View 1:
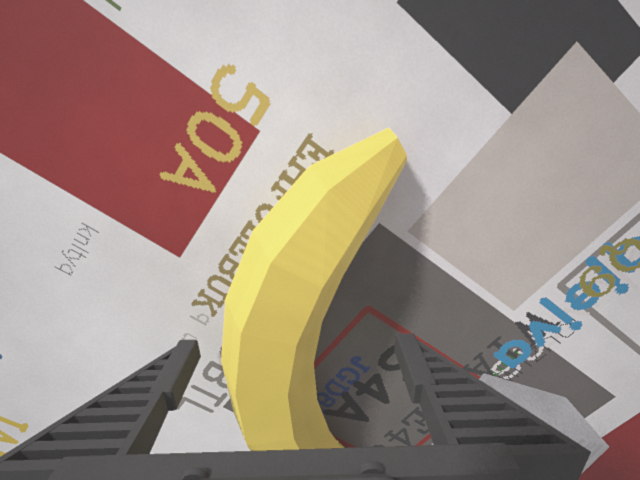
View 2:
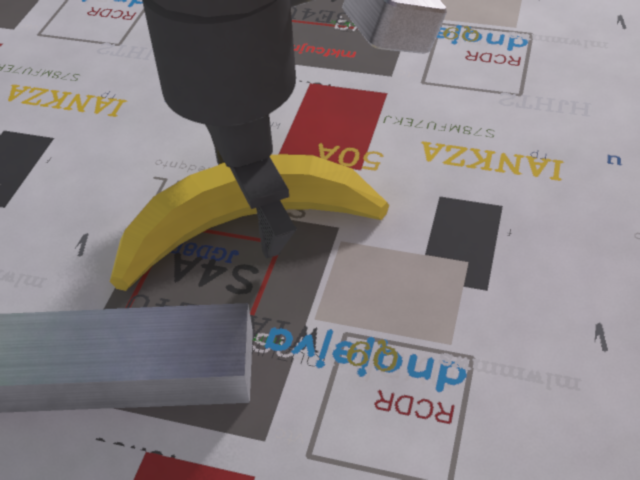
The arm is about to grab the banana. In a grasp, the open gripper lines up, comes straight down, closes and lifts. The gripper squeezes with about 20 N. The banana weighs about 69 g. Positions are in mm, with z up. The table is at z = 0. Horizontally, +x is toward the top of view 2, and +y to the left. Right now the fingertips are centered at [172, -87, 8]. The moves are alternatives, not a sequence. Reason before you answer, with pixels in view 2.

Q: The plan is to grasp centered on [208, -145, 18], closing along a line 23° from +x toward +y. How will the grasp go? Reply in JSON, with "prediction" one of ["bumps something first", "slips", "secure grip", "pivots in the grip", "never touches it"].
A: Open fingertips: [331, 108] and [381, 181]
Their height above the table: 18 mm
Way in: clear.
Between the pads: nothing. They close 6 mm to the side of it.
Answer: {"prediction": "never touches it"}

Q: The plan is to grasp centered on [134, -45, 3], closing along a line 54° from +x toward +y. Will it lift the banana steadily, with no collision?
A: Open fingertips: [114, 240] and [210, 296]
Their height above the table: 3 mm
Way in: clear.
The fingers overlap it by 19 mm from their tips.
Width at the pads: 25 mm
Once gripped, the pads press on it about 5° from head-on.
Weight: about 69 g
Center of mass: [240, 200], 58 mm horizontally from the middle of where it's gripped
The pads can hold that.
Answer: Yes.

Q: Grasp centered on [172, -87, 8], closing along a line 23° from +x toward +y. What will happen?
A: Open fingertips: [227, 167] and [269, 248]
Their height above the table: 8 mm
Way in: clear.
The fingers overlap it by 18 mm from their tips.
Width at the pads: 31 mm
Once gripped, the pads press on it about 5° from head-on.
Weight: about 69 g
Center of mass: [240, 200], 12 mm horizontally from the middle of where it's gripped
The pads can hold that.
Answer: It's held firmly, and lifts cleanly.

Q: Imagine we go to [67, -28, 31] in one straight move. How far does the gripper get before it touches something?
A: Path of the gripper's tip: [247, 205] to [90, 343]
Height above the table: 8 mm to 31 mm
After 15 mm, a finger hits the banana at [216, 175].
Answer: About 15 mm

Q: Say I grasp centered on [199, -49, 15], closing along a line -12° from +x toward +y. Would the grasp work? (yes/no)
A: Open fingertips: [158, 207] and [197, 125]
Their height above the table: 15 mm
Way in: a finger hits the banana at [160, 194].
Answer: no

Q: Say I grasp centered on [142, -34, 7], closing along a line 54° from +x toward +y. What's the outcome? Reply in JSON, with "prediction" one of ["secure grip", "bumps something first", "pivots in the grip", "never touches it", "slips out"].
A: Open fingertips: [94, 226] and [189, 280]
Their height above the table: 7 mm
Way in: clear.
The fingers overlap it by 15 mm from their tips.
Width at the pads: 24 mm
Once gripped, the pads press on it about 5° from head-on.
Weight: about 69 g
Center of mass: [240, 200], 58 mm horizontally from the middle of where it's gripped
The pads can hold that.
Answer: {"prediction": "secure grip"}
